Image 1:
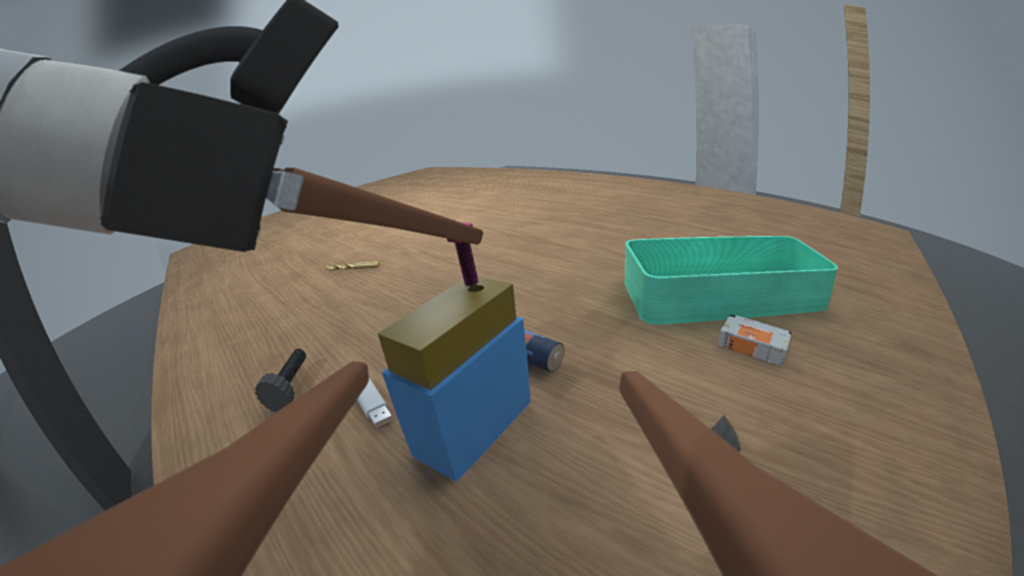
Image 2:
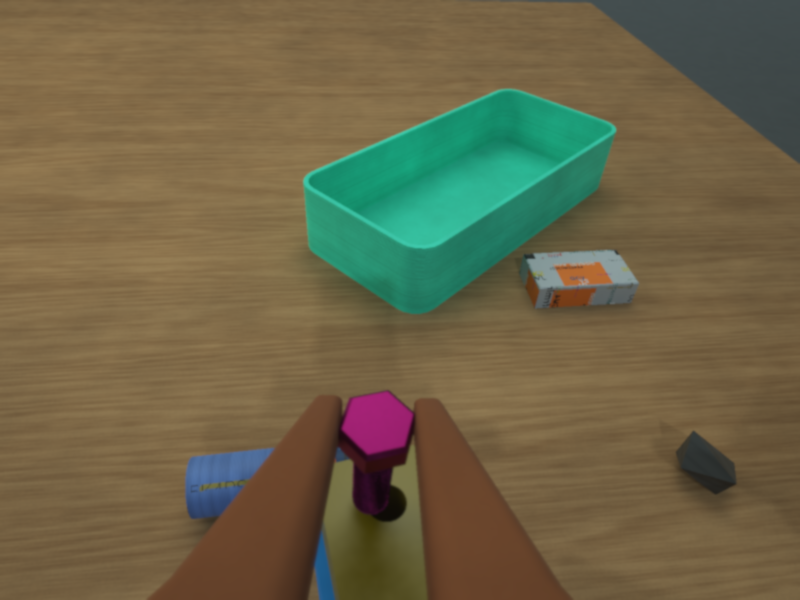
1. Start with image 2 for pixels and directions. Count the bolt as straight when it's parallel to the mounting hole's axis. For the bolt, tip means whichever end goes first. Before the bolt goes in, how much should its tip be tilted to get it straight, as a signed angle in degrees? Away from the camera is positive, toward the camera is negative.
-6.2°
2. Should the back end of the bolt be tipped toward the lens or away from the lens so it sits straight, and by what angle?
Away from the lens, 6.2°
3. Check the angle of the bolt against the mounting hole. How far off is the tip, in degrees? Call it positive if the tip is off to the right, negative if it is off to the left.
-2.3°
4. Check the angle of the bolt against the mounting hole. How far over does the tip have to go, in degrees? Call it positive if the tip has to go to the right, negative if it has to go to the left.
+2.3°
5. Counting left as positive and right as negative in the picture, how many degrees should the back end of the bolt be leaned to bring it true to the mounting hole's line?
2.3°
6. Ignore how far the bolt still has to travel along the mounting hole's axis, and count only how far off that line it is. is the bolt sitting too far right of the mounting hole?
no
